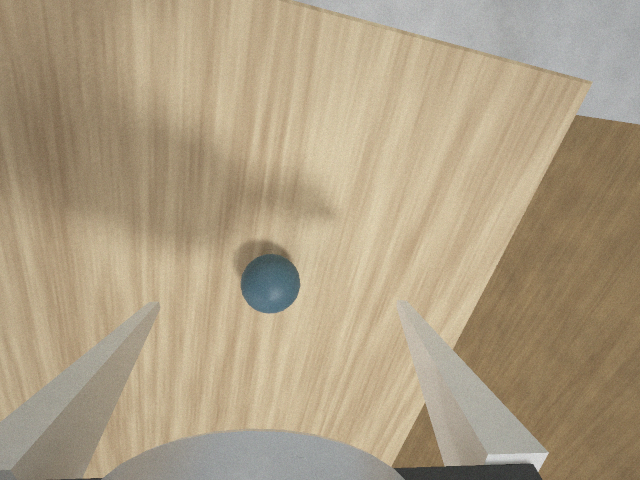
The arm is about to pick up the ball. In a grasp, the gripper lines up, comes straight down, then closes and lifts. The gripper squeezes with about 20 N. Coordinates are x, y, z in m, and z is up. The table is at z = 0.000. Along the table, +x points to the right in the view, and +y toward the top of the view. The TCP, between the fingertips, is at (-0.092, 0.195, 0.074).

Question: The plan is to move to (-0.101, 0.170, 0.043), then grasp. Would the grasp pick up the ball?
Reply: No.

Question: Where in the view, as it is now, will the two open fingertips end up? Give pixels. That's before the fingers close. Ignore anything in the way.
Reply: (174, 306) and (364, 304)

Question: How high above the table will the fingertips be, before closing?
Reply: 0.043 m

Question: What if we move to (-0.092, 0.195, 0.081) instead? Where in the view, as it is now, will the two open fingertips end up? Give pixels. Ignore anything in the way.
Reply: (154, 313) and (400, 311)

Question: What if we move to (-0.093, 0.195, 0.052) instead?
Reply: (174, 278) and (384, 277)
